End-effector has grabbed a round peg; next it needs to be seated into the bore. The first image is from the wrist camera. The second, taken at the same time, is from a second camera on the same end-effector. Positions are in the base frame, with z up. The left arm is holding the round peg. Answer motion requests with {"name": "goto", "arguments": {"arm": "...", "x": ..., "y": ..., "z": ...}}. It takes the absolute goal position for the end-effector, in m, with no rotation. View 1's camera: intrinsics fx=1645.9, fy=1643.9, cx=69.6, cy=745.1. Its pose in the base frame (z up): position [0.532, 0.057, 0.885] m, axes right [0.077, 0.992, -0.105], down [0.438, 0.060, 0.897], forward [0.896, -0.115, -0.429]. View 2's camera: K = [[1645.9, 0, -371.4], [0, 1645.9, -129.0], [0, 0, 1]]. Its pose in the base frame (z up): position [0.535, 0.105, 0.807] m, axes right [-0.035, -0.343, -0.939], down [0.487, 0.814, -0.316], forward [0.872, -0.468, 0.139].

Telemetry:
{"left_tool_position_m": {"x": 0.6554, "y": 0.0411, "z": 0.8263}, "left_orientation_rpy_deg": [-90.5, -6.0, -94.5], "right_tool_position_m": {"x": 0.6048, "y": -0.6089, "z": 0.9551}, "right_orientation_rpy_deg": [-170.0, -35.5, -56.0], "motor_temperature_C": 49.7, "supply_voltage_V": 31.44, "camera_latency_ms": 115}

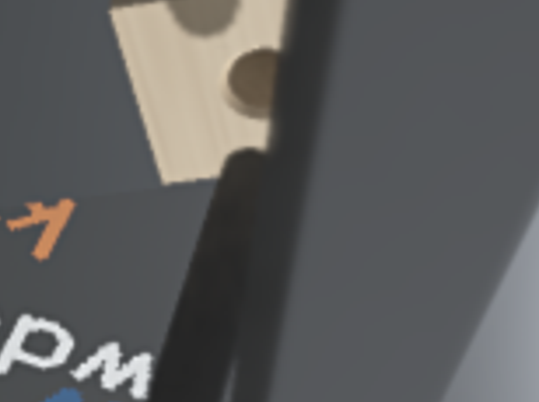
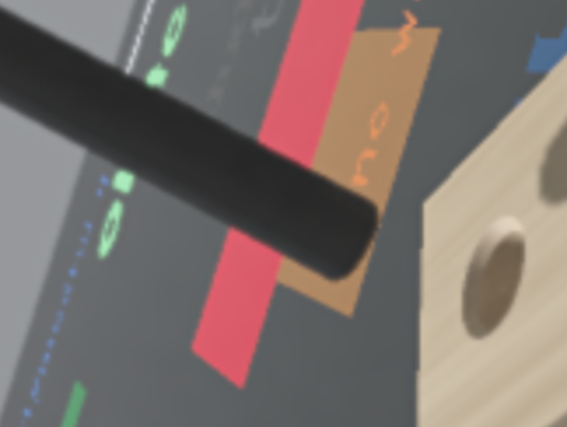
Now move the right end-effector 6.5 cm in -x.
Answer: {"name": "goto", "arguments": {"arm": "right", "x": 0.5398, "y": -0.6089, "z": 0.9551}}
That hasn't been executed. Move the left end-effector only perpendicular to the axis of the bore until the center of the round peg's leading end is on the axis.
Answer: {"name": "goto", "arguments": {"arm": "left", "x": 0.6524, "y": 0.0414, "z": 0.8263}}
